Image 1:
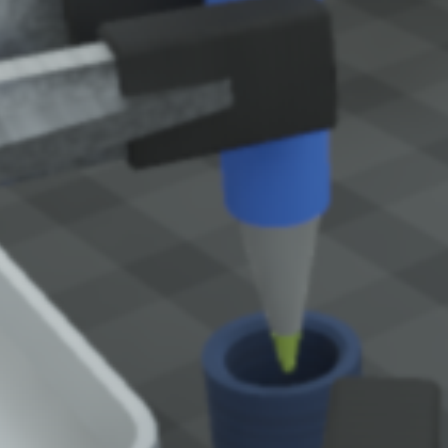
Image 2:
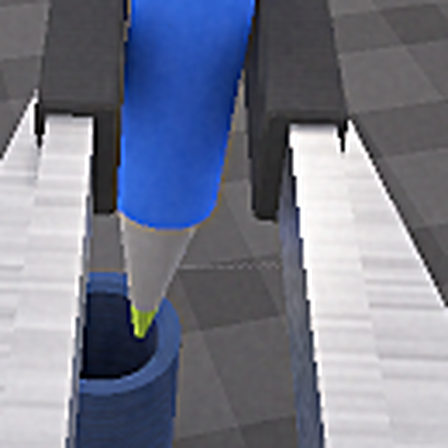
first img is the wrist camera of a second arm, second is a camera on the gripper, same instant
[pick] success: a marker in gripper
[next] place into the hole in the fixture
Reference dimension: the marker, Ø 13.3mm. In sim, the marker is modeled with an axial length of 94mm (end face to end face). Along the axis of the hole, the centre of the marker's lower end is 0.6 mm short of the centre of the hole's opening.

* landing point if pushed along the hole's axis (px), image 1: (288, 371)
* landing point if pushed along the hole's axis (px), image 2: (139, 336)
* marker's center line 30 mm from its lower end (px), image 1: (275, 174)
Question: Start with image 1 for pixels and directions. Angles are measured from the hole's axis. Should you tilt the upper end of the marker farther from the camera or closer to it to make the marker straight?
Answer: farther
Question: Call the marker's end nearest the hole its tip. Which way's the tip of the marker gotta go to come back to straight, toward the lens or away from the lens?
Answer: Toward
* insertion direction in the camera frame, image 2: [-0.03, 0.79, 0.62]
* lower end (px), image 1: (288, 367)
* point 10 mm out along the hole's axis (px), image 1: (275, 287)
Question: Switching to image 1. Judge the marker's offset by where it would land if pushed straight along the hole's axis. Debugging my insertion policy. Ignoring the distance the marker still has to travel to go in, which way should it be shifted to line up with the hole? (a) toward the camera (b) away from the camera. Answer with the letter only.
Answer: b
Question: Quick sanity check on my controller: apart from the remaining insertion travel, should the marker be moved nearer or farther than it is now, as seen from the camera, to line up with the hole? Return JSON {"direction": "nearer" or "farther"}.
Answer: {"direction": "farther"}
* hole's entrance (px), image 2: (101, 329)
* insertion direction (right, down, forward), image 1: [0.02, 0.78, 0.63]
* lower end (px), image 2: (139, 333)
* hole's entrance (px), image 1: (281, 350)
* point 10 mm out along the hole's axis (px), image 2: (102, 278)
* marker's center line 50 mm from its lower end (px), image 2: (187, 37)
